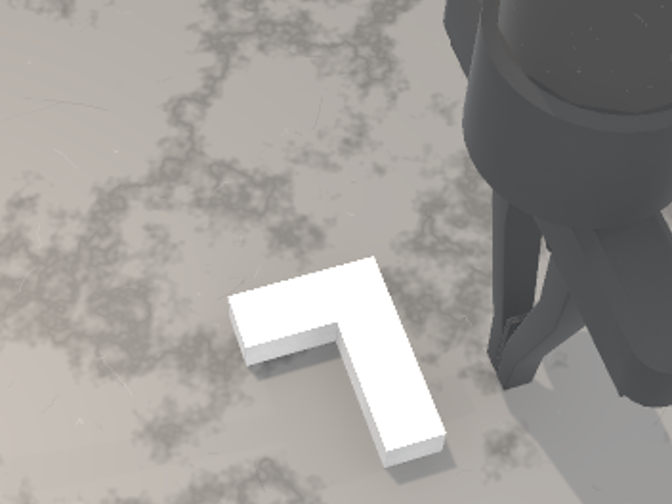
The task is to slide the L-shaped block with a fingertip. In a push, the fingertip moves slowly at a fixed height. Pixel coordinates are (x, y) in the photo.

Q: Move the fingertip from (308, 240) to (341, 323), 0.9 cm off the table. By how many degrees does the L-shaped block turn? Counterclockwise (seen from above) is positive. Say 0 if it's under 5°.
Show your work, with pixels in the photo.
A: In the photo, it goes mostly down.
The center of mass is at (348, 346).
The push's line passes through the center of mass.
Pushing down, through the center of mass, slides it with almost no turn.
Answer: 0
